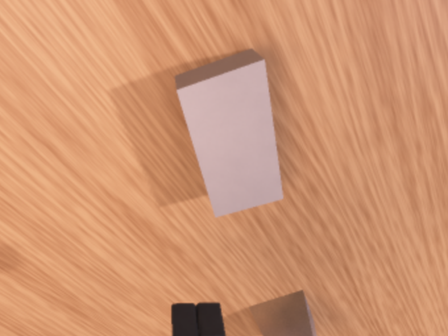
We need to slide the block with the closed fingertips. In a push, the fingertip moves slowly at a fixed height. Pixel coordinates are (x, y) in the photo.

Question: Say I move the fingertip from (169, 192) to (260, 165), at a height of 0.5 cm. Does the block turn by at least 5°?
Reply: Yes.
